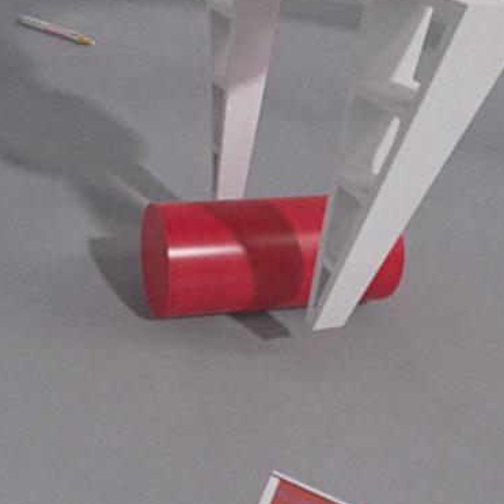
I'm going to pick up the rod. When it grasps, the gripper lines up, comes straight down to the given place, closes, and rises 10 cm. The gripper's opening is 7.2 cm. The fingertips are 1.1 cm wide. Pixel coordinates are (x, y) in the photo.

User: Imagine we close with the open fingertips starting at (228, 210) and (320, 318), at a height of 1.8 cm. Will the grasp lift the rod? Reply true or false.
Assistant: true
